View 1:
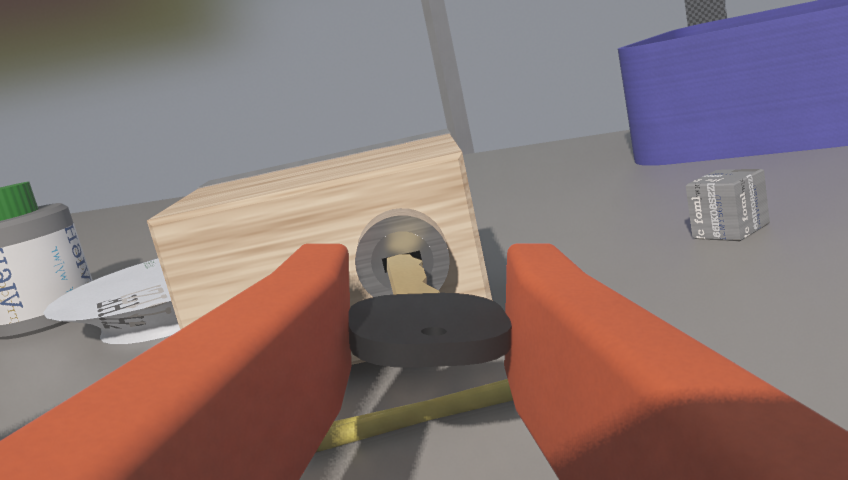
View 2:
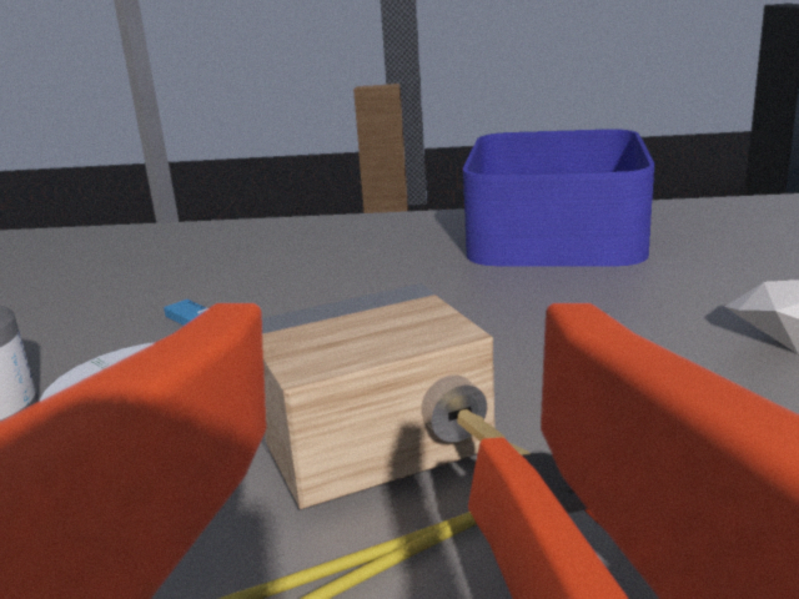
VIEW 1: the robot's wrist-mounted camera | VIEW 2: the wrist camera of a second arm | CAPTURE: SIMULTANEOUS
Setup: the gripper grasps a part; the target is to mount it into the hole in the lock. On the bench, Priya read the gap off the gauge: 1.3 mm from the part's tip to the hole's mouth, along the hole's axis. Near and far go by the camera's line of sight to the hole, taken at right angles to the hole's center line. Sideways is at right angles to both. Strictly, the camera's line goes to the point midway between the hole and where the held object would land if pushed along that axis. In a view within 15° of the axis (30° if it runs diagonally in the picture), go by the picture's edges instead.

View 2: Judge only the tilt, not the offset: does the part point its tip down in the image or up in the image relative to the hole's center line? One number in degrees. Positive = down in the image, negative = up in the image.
3.6

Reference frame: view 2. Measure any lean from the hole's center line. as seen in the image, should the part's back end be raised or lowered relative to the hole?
it should be lowered.

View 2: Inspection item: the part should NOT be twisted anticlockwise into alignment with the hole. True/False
False

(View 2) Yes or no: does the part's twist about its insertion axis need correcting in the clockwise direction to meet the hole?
No
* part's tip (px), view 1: [404, 260]
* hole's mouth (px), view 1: [402, 261]
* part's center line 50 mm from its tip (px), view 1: [431, 335]
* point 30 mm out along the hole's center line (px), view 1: [402, 302]
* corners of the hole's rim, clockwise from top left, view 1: [381, 258], [419, 250], [423, 264], [384, 273]
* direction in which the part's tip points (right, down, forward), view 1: [-0.11, -0.21, 0.97]
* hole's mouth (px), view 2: [459, 413]
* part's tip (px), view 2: [463, 413]
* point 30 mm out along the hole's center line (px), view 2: [505, 458]
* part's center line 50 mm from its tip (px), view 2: [557, 489]
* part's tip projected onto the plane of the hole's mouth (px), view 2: [461, 411]
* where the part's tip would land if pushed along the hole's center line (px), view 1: [404, 258]
